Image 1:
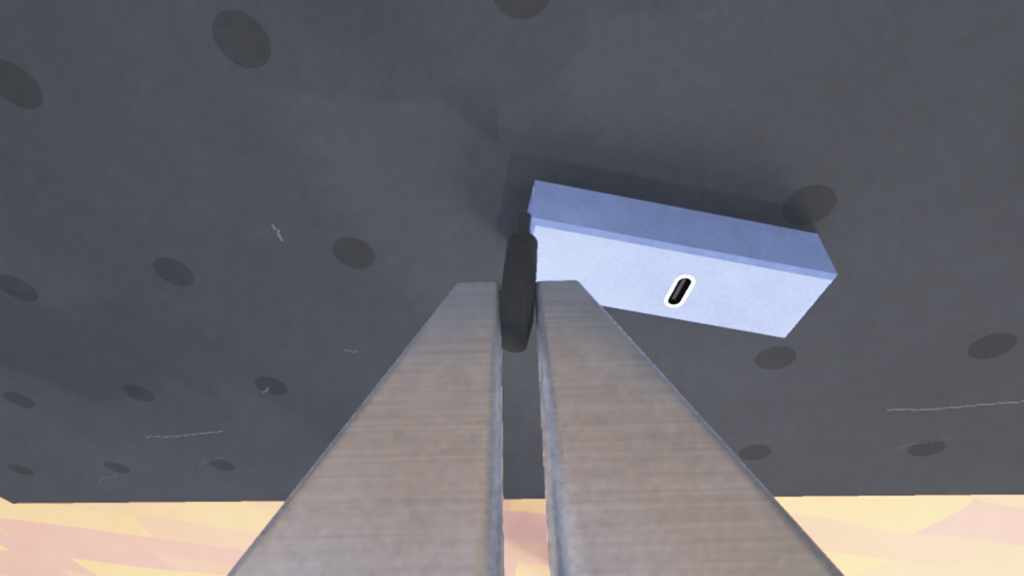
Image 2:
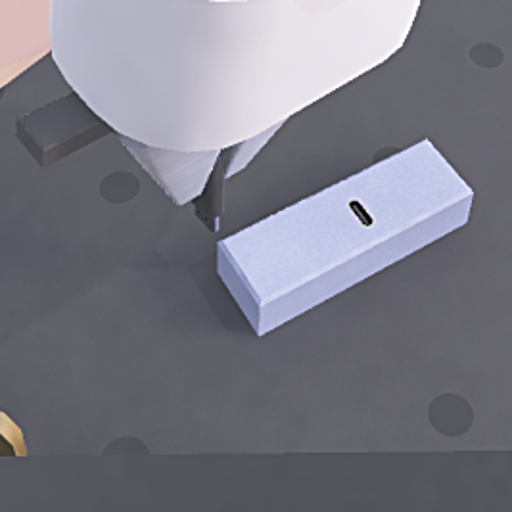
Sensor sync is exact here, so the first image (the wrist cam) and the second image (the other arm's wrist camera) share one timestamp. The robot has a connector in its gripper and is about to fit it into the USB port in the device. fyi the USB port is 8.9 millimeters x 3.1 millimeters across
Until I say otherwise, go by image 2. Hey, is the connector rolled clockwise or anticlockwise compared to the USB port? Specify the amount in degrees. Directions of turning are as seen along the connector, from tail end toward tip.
10° anticlockwise

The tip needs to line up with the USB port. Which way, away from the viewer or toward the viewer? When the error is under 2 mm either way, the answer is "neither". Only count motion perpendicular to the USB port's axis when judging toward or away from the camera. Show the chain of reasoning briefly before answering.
Image 2: tip at (207, 220), USB port at (361, 213)
Image 1: tip at (524, 228), USB port at (679, 291)
Let g be the gap along the axis, d the offset away from image 2's camera, and s the offset to the right in image 2
s ≈ -39.2 mm
In image 2 it looks -6.5 mm out along the axis: 0.59 g + 0.8 d + 0.09 s = -6.5
In image 1 it looks -17.0 mm out along the axis: 0.72 g - 0.32 d + 0.61 s = -17.0
Solving: g = 6.0 mm, d = -8.1 mm
=> away
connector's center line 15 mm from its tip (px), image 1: (519, 283)
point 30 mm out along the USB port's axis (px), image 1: (701, 407)
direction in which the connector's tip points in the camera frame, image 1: [0.08, -0.70, 0.71]
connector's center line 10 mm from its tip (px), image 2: (206, 196)
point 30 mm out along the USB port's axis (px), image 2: (369, 139)
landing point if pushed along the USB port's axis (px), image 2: (207, 235)
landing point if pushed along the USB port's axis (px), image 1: (526, 209)
